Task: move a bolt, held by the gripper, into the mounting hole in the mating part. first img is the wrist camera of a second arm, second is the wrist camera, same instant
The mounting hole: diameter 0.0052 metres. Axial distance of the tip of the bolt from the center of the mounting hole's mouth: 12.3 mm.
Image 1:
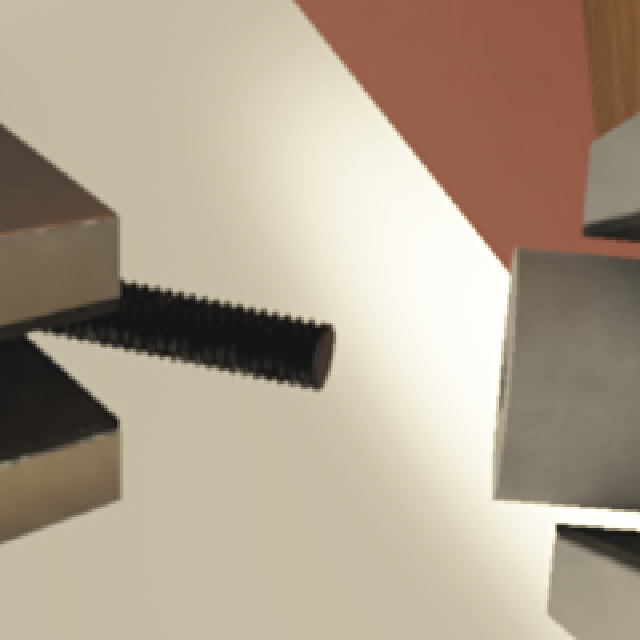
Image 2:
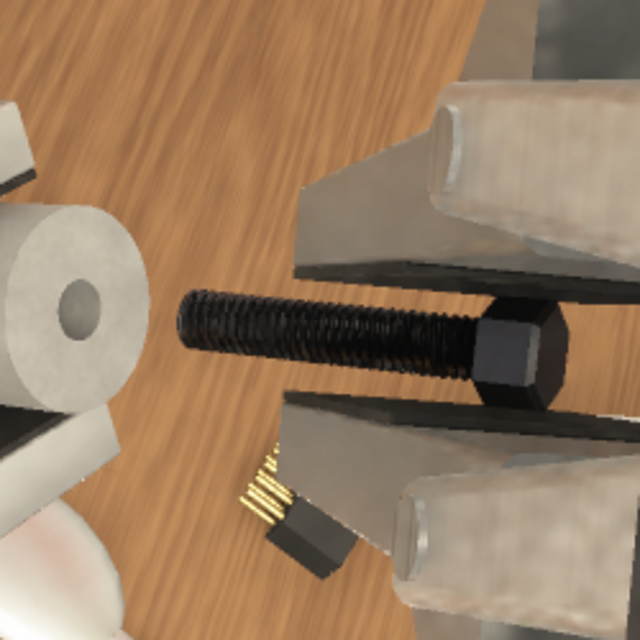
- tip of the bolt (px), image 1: (326, 358)
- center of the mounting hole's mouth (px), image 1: (504, 374)
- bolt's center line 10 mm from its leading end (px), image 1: (187, 328)
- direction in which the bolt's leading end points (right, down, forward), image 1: [0.97, 0.21, -0.12]
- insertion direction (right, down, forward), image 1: [1.00, 0.09, 0.04]
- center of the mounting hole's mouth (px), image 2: (79, 310)
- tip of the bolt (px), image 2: (190, 318)
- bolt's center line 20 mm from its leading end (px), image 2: (422, 343)
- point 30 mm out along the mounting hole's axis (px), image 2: (371, 334)
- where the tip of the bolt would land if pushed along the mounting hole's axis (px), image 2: (80, 309)
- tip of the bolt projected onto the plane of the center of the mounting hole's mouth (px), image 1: (504, 374)
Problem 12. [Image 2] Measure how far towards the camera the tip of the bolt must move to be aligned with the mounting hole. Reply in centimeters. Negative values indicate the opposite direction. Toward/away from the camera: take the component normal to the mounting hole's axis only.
0.01
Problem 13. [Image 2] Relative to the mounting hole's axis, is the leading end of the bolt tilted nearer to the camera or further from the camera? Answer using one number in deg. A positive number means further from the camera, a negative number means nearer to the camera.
-12
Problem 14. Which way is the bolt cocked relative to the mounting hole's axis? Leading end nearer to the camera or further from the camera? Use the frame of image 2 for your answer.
nearer
